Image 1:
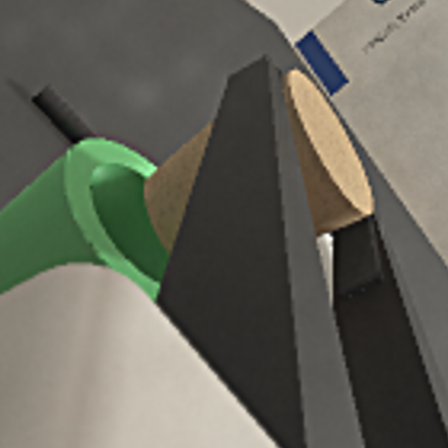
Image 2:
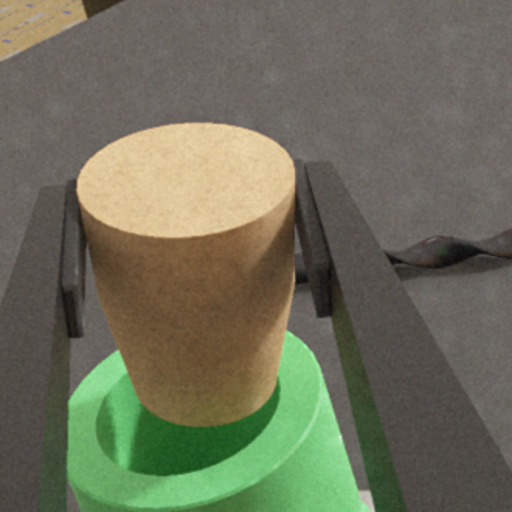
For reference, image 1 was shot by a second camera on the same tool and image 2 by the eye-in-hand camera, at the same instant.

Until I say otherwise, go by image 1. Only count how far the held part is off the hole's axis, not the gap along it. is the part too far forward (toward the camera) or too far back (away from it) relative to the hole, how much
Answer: too far back, 2 mm

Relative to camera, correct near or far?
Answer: Near

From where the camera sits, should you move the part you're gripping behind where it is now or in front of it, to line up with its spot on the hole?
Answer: In front

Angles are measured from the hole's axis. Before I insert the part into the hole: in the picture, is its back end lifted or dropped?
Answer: Dropped

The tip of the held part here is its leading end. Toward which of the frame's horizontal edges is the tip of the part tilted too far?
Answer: Toward the top edge

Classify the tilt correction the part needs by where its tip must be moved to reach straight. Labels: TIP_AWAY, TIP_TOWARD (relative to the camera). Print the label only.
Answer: TIP_AWAY

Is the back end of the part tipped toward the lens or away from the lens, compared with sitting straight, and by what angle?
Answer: Away from the lens, 4°

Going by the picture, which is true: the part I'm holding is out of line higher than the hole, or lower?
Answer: lower
